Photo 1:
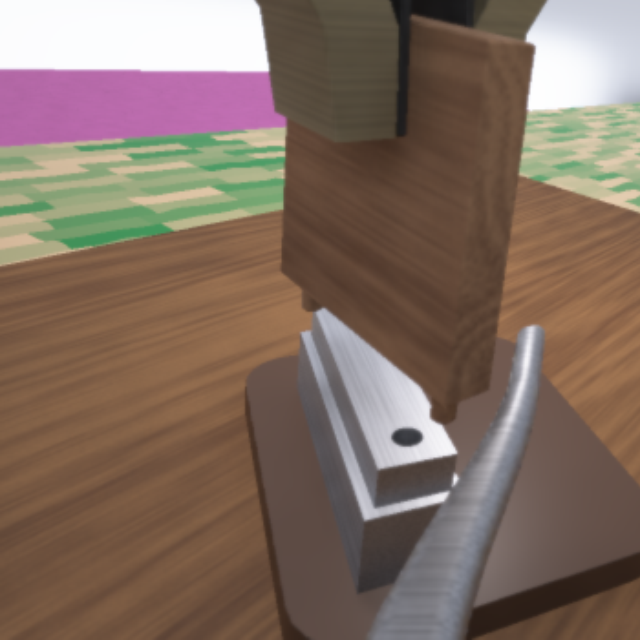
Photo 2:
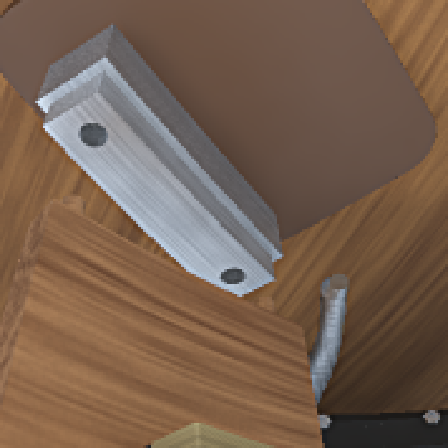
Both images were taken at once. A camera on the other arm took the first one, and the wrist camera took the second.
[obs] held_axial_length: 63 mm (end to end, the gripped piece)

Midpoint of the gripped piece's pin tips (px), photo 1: (370,357)
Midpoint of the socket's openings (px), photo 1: (374,368)
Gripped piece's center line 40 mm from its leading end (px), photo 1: (386,151)
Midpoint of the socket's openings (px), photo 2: (168,213)
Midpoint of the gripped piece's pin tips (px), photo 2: (174,257)
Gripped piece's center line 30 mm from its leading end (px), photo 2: (172,386)
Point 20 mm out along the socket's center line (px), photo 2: (166,289)
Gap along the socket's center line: 6.0 mm
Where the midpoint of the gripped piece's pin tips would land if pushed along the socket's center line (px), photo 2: (175,236)
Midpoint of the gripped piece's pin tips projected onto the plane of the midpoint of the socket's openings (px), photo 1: (367,385)

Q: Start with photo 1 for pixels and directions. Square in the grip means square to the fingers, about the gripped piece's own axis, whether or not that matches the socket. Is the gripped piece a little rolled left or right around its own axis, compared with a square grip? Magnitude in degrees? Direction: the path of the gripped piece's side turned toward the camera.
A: Right, 1 degree

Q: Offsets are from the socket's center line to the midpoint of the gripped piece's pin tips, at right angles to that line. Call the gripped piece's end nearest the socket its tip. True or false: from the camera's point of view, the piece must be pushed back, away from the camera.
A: True

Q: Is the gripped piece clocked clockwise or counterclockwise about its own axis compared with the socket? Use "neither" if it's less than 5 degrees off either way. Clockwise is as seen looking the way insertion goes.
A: Counterclockwise

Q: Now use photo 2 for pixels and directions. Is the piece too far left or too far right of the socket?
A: right

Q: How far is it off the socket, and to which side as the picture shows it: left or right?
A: 1.3 mm to the right
